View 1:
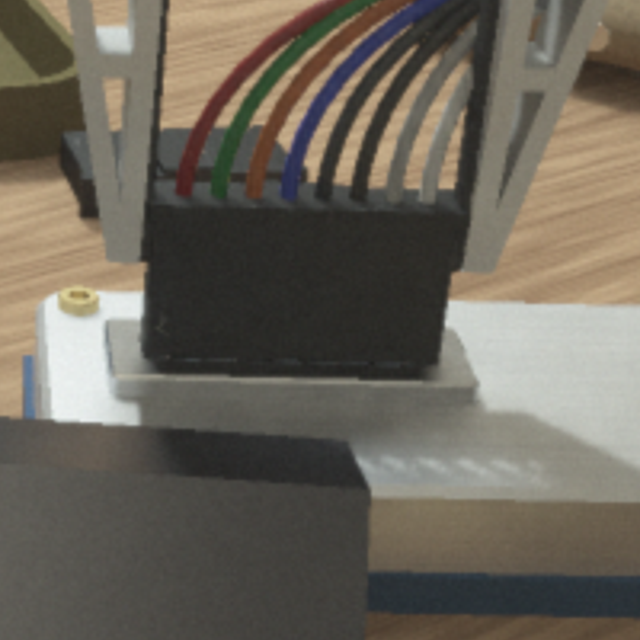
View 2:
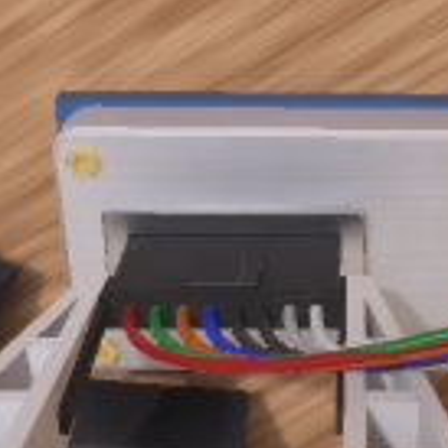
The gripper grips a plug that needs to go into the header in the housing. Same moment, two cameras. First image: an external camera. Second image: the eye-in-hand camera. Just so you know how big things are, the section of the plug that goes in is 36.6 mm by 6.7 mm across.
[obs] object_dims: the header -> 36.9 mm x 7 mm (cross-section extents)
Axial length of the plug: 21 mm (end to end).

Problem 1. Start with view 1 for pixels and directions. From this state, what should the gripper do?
It's lined up and straight, so slide it straight in.
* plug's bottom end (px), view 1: [288, 348]
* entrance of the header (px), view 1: [288, 349]
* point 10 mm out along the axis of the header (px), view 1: [296, 277]
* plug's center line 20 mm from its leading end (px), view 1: [304, 201]
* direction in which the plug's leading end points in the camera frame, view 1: [-0.04, 0.91, 0.42]
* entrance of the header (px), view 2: [235, 251]
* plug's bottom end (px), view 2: [235, 251]
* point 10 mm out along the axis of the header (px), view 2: [230, 278]
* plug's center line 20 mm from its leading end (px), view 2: [224, 308]
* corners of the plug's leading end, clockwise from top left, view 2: [127, 234], [340, 235], [340, 269], [131, 268]
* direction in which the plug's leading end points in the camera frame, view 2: [-0.02, -0.47, 0.88]
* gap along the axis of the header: 0.2 mm
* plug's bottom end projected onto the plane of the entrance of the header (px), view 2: [235, 251]
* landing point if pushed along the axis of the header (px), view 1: [288, 349]
